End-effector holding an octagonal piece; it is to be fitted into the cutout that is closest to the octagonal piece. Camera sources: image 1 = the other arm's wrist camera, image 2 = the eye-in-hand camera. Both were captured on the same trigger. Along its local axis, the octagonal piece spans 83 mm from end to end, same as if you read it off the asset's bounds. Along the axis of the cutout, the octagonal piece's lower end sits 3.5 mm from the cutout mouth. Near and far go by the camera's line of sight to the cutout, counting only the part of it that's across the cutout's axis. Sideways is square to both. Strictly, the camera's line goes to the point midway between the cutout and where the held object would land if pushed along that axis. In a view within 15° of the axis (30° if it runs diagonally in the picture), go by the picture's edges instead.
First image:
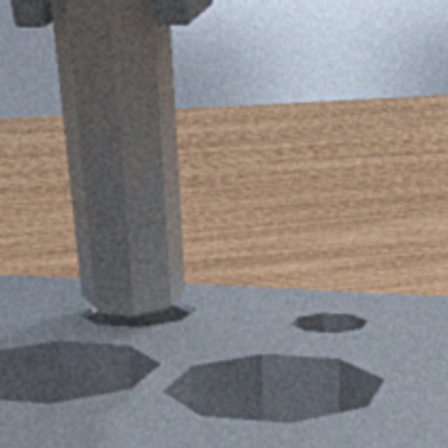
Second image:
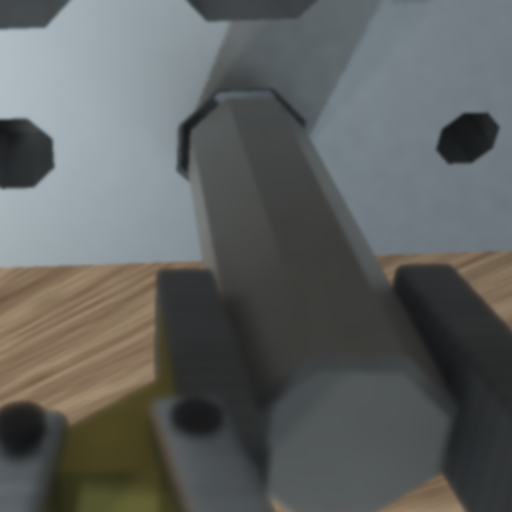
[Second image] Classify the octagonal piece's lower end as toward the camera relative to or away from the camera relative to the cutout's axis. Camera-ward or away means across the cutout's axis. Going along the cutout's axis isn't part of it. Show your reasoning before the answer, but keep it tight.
The second image: tip at (245, 150), cutout at (239, 146)
The first image: tip at (133, 297), cutout at (138, 312)
Let g be the gap along the axis, d the offset away from the second image's camera, and s the offset to the right in the second image
s ≈ 0.8 mm
In the second image it looks 1.1 mm out along the axis: 0.53 g + 0.85 d = 1.1
In the first image it looks 3.1 mm out along the axis: 0.97 g + 0.25 d + 0.01 s = 3.1
Solving: g = 3.4 mm, d = -0.8 mm
Answer: Toward
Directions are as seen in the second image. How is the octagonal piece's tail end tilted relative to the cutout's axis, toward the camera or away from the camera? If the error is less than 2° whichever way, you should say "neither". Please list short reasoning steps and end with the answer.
If it were straight, the octagonal piece would be seen about 32° from end-on
It's seen about 22° from end-on
Its tail end leans 32 - 22 = 10° toward the camera, so its tip points away from the camera
Answer: Toward
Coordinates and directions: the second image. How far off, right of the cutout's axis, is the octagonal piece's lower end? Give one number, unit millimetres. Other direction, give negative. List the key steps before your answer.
Tip at (245, 150), cutout at (239, 146)
Gap along the axis ≈ 3.5 mm
Pushed straight in, it lands at (242, 141)
Its miss has a component of 4.2 px right
Scale that way ≈ 5.35 px/mm
Offset = 4.2 / 5.35 = 0.8 mm
Answer: 0.8
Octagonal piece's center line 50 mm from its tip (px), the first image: (115, 63)
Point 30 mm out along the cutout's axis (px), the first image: (130, 173)
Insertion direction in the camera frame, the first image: [0.02, 0.91, 0.41]
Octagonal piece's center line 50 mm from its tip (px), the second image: (290, 283)
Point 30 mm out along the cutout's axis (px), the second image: (268, 239)
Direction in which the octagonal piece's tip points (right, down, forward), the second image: [0.05, -0.51, 0.86]
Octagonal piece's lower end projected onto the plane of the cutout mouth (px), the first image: (134, 313)
